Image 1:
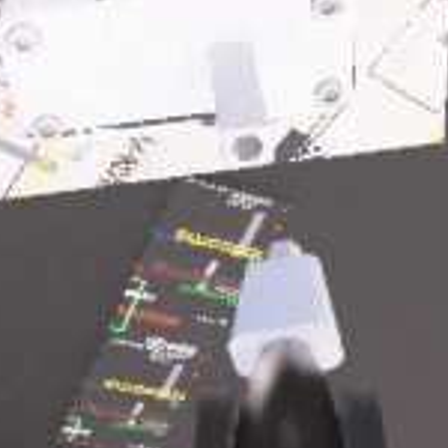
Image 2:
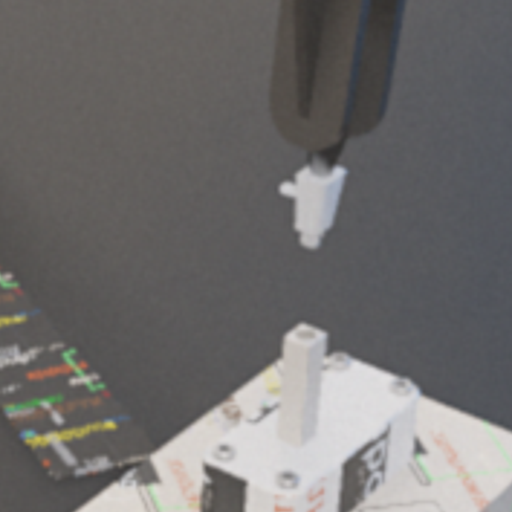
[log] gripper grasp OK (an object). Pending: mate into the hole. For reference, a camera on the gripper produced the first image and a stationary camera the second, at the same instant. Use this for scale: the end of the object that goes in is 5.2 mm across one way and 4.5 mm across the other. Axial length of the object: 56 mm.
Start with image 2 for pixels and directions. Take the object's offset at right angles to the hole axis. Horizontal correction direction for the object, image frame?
right
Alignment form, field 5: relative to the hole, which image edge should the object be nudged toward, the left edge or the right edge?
Right edge
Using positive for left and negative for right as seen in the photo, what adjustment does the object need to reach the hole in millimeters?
-1 mm
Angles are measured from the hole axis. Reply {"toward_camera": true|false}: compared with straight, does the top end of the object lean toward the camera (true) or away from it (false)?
{"toward_camera": false}
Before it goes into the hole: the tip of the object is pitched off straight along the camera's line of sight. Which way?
Toward the lens
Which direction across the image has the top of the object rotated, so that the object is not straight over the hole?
Right
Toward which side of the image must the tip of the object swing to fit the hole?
Right
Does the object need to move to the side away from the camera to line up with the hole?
Yes
